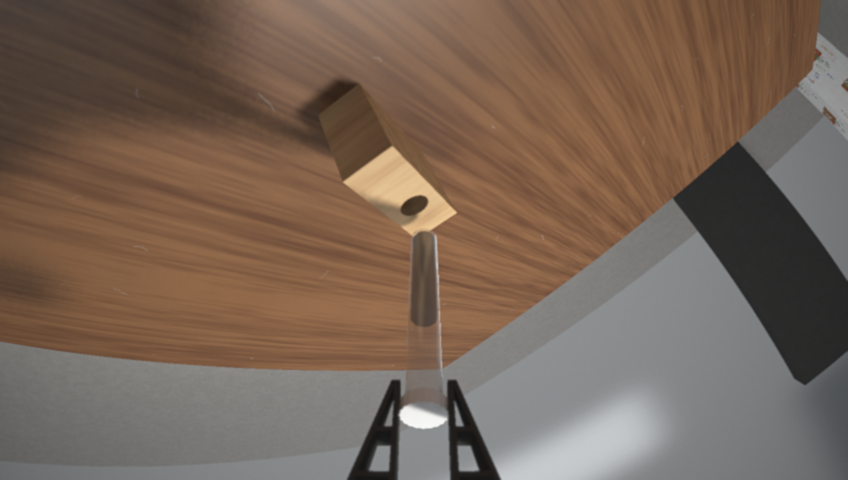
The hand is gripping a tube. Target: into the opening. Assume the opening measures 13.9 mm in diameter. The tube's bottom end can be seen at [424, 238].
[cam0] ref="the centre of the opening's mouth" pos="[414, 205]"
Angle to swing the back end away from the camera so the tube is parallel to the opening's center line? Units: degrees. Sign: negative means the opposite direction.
28
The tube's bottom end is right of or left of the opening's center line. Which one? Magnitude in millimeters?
Left, 2.7 mm
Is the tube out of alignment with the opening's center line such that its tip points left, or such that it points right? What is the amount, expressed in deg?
Right, 14°
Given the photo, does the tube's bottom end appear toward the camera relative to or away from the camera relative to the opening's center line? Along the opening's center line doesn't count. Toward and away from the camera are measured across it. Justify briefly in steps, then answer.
Tip at [424, 238], opening at [414, 205]
Gap along the axis ≈ 12.3 mm
Pushed straight in, it lands at [414, 218]
Its miss has a component of 11.3 px away from the camera
Scale that way ≈ 1.23 px/mm
Offset = 11.3 / 1.23 = 9.2 mm
Answer: Away
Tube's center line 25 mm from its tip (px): [424, 271]
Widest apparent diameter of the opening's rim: 30 px
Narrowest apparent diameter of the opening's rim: 18 px
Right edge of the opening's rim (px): [428, 199]
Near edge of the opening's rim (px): [410, 197]
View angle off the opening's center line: 54°
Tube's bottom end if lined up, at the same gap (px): [424, 225]
